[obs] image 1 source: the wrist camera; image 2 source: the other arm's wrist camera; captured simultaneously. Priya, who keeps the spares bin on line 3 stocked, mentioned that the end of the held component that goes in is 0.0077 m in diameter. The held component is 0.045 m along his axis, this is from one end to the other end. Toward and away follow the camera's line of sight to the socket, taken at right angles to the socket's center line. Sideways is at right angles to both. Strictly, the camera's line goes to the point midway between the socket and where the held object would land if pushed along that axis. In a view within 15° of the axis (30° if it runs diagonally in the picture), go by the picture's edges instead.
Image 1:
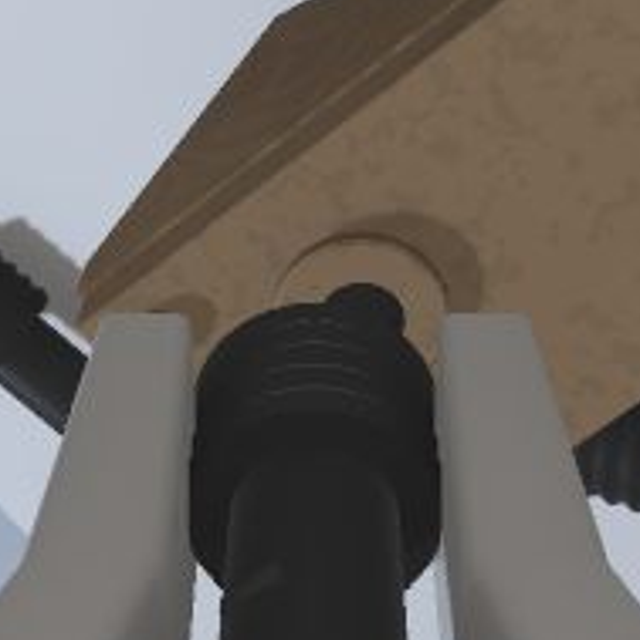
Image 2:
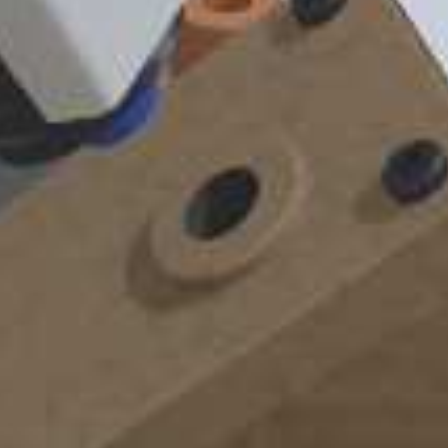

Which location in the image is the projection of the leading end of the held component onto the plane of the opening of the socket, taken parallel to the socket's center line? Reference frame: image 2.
(240, 244)
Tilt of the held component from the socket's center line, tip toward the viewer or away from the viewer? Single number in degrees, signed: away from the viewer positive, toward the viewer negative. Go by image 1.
-1
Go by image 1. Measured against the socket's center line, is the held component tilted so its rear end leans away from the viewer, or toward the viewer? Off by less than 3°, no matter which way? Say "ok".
ok
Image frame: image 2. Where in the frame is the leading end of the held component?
(119, 110)
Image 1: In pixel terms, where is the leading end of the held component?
(315, 377)
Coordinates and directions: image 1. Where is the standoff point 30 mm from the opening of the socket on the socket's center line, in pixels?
(372, 516)
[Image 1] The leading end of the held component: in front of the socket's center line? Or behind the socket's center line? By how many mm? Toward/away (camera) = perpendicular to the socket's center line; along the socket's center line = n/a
in front, 4.8 mm
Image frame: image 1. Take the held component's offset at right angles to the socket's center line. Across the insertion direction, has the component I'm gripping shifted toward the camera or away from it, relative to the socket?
It has shifted toward the camera.
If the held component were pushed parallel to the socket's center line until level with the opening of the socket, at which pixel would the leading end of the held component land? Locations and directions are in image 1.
(315, 276)
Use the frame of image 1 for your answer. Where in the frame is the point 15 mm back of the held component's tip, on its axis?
(314, 486)
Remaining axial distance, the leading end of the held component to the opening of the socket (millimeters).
17.8 mm
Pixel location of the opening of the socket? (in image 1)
(361, 322)
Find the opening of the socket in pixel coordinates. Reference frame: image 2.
(221, 203)
